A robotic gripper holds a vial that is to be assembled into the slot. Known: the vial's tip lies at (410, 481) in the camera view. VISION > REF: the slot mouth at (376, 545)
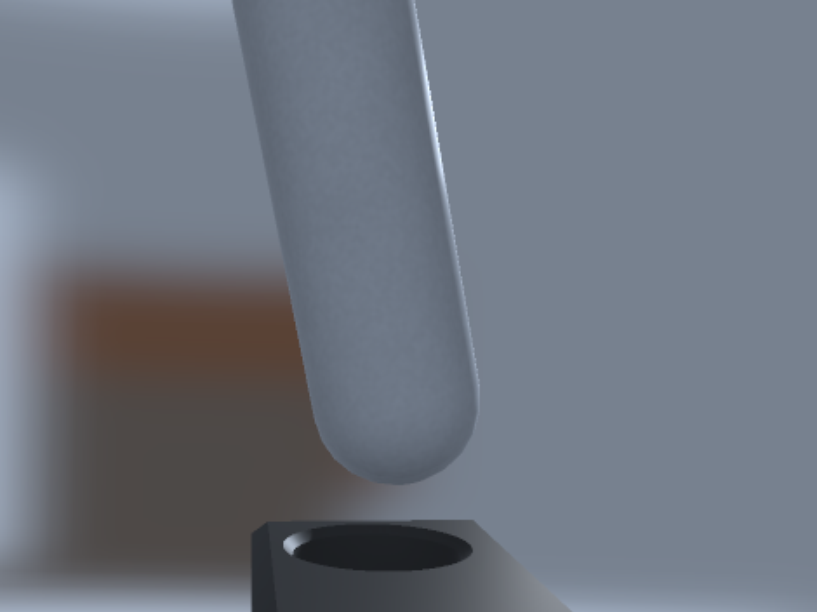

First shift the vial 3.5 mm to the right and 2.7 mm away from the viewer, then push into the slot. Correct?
Not yet. That move goes the wrong way. Swing the vial's tail end 12° to the right and 2° toward the viewer, pivoting on its tip. Move the vial 3.5 mm to the left and 2.7 mm away from the viewer. Then slide it straight in.
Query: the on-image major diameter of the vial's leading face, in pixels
33 px
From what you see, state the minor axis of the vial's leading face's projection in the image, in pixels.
5 px
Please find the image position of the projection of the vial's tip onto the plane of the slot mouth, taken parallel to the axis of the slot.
(407, 552)
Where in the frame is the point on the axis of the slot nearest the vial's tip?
(378, 476)
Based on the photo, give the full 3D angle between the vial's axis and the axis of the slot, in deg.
12°
